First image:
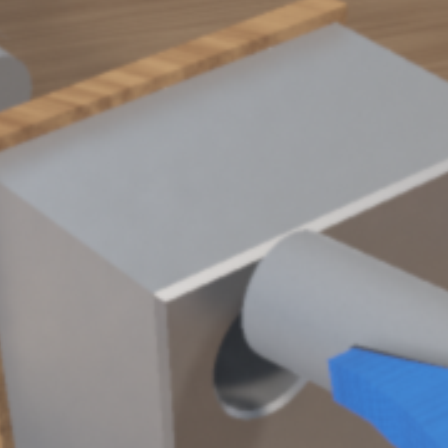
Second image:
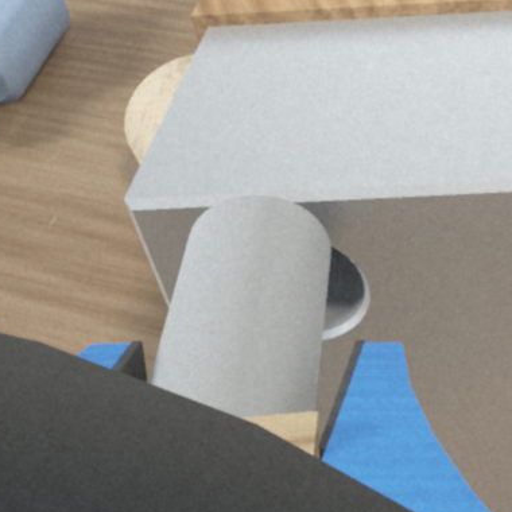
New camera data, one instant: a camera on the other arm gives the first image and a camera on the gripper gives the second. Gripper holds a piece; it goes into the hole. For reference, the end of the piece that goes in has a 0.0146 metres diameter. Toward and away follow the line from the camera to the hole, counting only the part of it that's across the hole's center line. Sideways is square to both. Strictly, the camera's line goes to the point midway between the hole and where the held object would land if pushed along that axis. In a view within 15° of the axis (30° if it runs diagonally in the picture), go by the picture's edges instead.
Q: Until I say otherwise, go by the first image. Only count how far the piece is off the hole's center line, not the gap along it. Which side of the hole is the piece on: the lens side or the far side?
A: the lens side
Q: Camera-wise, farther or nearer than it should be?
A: Nearer
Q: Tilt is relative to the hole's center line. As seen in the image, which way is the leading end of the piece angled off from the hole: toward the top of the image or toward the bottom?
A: bottom
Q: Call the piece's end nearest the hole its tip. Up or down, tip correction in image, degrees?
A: Up 6.7°
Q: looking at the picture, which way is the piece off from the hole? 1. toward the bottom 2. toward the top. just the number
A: 2
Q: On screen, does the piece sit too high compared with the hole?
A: Yes
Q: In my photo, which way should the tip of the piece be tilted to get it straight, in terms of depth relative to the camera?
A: Away from the camera
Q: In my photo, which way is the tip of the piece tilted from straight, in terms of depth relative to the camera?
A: Toward the camera
